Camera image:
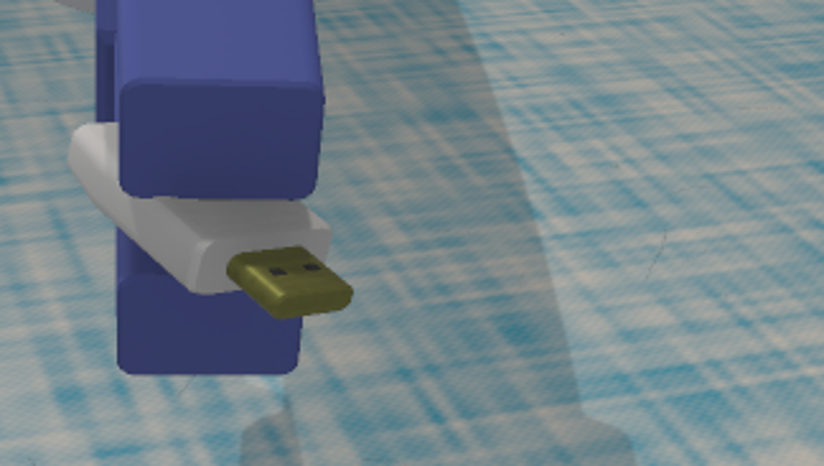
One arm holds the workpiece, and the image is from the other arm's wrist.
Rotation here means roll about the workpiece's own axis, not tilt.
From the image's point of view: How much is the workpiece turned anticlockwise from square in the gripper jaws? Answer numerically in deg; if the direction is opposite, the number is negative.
-17
